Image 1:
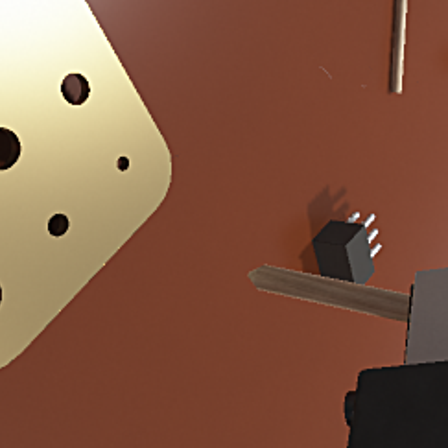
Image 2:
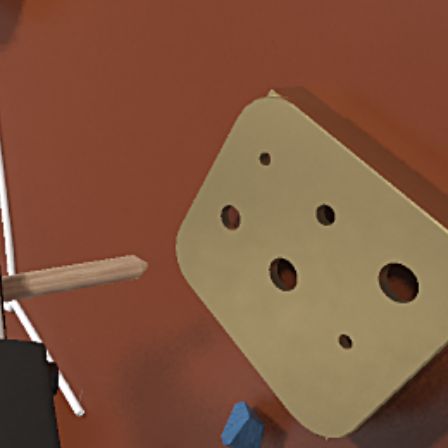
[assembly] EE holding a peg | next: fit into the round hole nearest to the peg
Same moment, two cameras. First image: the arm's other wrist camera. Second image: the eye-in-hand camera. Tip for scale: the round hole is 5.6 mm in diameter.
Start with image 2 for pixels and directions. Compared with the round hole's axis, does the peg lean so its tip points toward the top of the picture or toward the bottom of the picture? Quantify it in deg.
1° down
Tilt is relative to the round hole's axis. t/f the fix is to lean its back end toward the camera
false
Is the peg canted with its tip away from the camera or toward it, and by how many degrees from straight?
Tip away from the camera, 2°
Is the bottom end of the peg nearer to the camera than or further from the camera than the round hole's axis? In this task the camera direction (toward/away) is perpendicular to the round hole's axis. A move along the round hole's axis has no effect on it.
nearer
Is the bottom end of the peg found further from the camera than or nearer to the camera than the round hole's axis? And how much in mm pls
2.7 mm nearer
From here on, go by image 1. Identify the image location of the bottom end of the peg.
x=250, y=274
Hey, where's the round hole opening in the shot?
x=58, y=225
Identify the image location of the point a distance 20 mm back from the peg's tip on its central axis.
x=334, y=292
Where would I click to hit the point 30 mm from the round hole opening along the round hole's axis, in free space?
x=153, y=241
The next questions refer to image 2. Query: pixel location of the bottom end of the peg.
x=145, y=265
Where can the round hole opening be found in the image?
x=325, y=215
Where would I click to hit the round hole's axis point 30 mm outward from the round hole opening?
x=235, y=232
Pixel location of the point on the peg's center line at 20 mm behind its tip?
x=69, y=278
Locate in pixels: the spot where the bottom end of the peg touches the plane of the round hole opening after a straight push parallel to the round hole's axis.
x=338, y=226
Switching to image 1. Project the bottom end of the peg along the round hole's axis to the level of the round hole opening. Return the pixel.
x=45, y=238
